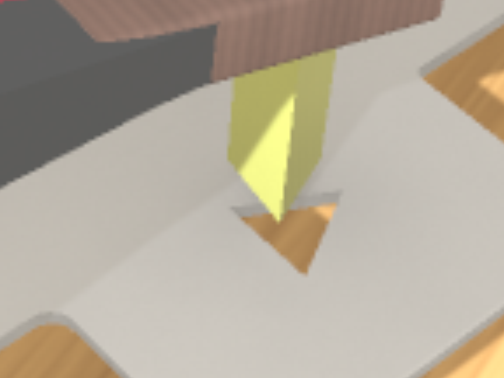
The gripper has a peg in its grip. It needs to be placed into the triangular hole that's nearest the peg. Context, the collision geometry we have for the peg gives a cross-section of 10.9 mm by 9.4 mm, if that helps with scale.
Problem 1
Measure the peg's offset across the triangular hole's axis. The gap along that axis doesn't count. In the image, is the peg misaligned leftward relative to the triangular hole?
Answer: Yes
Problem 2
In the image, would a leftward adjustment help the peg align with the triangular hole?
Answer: No
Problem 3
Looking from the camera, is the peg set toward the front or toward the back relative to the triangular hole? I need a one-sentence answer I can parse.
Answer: It is set toward the back.
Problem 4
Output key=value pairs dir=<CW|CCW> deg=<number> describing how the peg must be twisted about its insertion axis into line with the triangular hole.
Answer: dir=CCW deg=7
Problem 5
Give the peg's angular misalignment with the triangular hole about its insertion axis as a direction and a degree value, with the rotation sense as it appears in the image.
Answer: clockwise 7 deg
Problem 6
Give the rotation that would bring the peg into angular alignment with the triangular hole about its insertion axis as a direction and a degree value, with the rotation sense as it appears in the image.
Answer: anticlockwise 7 deg
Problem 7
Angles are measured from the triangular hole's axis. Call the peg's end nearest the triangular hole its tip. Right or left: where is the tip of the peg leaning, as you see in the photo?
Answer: left
